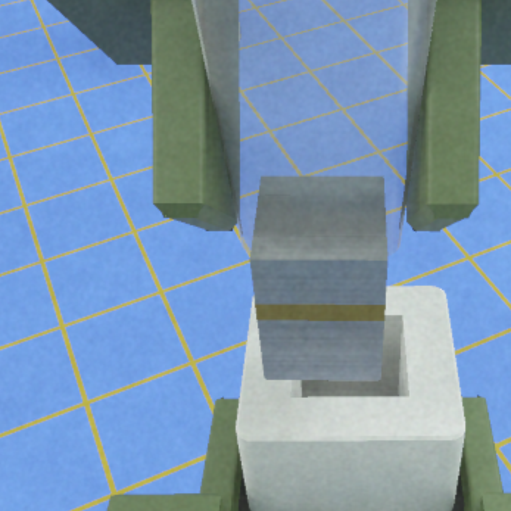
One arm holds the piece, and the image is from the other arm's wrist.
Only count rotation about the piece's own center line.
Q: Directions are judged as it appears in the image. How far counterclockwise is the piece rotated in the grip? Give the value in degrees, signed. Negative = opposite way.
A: 0

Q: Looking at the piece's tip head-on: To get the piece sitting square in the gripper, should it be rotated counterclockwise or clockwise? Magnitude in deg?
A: 0°
